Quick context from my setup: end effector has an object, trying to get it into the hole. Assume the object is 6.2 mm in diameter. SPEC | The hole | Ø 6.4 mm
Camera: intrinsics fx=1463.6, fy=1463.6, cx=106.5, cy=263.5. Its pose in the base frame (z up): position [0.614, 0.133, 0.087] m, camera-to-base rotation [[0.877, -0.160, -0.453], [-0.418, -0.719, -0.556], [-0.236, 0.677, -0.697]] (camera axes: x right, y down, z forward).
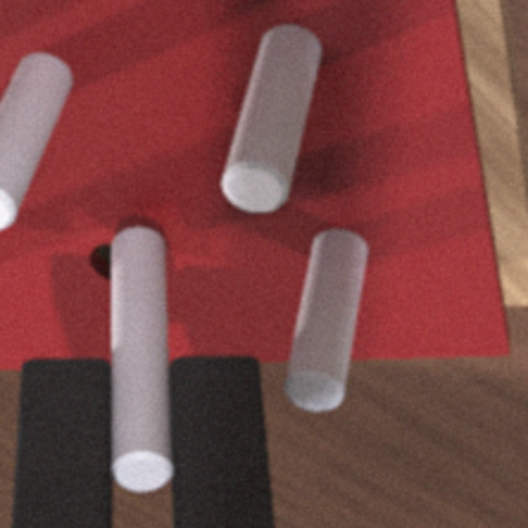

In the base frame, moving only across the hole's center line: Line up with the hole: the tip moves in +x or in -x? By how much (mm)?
-x, 5.9 mm
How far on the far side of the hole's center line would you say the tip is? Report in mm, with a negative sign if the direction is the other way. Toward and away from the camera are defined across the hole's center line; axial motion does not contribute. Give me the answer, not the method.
-7.1
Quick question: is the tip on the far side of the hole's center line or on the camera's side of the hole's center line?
camera's side
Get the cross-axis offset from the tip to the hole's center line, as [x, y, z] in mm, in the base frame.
[-5.9, -4.4, 0.0]
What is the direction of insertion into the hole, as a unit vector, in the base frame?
[0.00, 0.00, -1.00]
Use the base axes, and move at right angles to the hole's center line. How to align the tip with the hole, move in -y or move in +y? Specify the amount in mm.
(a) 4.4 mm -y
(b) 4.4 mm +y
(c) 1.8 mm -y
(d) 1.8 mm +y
a
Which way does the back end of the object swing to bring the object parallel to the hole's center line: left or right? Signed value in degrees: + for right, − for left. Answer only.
-13
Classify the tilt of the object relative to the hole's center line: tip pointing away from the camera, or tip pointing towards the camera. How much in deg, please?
away, 3°
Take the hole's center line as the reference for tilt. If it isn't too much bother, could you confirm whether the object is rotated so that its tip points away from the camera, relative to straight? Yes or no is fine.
Yes
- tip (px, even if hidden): (138, 243)
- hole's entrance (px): (114, 262)
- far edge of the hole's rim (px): (109, 279)
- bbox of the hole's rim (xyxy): [89, 243, 140, 281]
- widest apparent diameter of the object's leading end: 44 px
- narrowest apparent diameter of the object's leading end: 32 px
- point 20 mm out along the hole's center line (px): (73, 383)
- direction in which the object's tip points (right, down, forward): [0.00, -0.69, 0.72]
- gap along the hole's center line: 2.8 mm
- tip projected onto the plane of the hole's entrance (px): (143, 228)
